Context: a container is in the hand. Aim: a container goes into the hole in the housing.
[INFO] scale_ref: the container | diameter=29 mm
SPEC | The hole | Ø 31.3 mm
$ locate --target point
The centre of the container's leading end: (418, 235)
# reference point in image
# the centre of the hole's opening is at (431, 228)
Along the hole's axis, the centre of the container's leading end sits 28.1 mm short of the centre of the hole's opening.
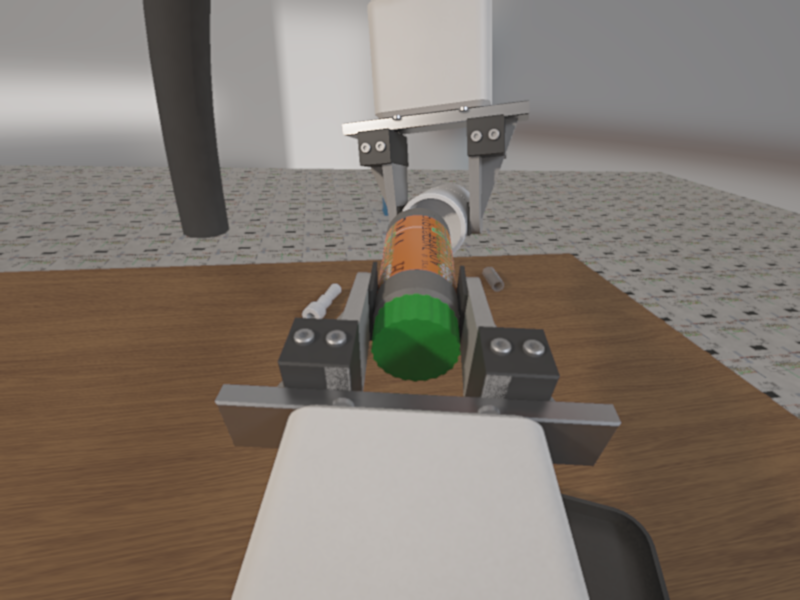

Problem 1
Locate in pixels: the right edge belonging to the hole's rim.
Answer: (461, 230)
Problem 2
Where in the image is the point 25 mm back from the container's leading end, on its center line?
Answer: (417, 265)
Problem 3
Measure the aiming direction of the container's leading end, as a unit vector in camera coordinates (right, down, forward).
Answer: [0.05, -0.62, 0.79]
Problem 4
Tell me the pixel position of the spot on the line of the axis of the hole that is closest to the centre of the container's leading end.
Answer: (417, 242)
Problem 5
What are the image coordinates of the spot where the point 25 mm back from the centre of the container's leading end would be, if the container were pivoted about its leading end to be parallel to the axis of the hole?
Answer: (402, 250)
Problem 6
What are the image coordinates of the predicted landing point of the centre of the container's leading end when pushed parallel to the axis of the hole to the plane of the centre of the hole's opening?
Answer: (431, 222)
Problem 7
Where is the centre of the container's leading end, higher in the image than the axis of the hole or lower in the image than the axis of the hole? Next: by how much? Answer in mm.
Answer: 3.1 mm higher
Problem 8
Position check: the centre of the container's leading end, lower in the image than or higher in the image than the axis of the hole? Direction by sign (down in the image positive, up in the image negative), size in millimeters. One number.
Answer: -3.1
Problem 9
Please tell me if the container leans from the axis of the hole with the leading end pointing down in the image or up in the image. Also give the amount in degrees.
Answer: 14° up
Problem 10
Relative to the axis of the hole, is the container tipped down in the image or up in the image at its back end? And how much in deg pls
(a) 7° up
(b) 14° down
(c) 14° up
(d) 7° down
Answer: b
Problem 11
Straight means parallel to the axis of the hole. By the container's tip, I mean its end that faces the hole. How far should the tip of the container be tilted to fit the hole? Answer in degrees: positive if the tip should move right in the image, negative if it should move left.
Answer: +14°
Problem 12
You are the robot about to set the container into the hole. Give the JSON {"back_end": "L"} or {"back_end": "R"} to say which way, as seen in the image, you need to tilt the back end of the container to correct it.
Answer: {"back_end": "L"}
